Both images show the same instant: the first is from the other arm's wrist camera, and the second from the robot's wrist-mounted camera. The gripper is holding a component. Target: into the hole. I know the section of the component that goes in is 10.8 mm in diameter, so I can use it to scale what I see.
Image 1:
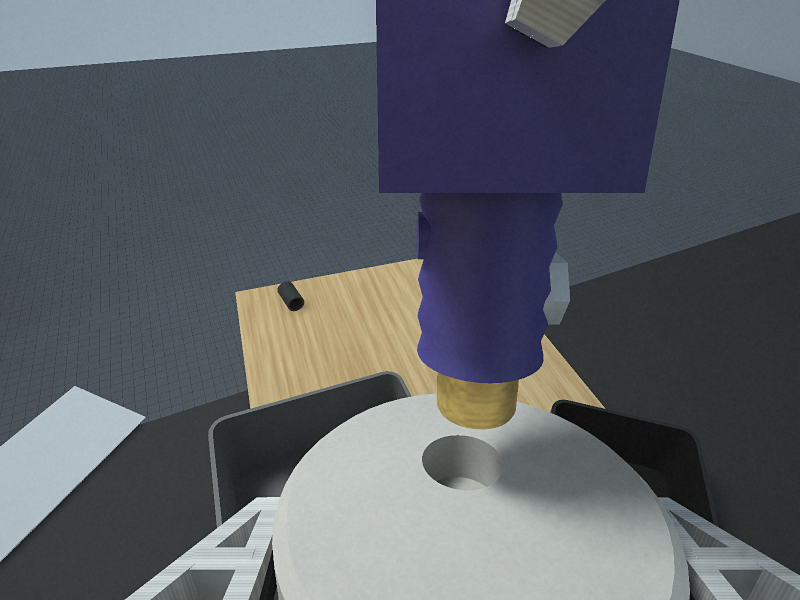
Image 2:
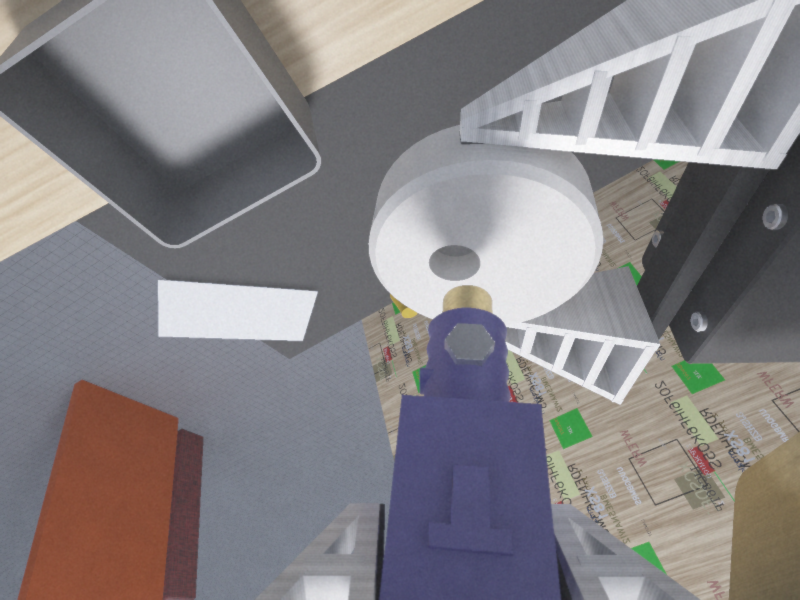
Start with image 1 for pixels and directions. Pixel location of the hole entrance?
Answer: (462, 460)
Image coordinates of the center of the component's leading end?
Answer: (475, 406)
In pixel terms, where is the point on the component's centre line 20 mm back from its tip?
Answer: (484, 266)
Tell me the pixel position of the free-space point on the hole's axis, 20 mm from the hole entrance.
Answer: (469, 342)
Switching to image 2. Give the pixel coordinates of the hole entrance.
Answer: (454, 263)
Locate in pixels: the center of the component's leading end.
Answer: (467, 300)
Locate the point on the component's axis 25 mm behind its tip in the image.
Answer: (466, 403)
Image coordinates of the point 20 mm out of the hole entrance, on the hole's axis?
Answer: (451, 332)
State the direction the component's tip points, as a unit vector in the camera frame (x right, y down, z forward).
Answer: [0.10, -0.77, 0.64]
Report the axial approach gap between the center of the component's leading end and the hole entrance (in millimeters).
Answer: 11.8
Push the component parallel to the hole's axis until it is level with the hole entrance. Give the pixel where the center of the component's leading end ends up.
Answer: (467, 261)
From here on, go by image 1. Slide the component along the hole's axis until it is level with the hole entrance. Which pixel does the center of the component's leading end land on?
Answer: (470, 475)
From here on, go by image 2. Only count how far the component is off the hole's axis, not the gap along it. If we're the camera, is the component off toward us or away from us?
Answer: toward us
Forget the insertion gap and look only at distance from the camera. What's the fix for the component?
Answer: Move it away from the camera.
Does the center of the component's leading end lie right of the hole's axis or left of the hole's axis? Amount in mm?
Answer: 3.1 mm right
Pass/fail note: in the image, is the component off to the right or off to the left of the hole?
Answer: Off to the right
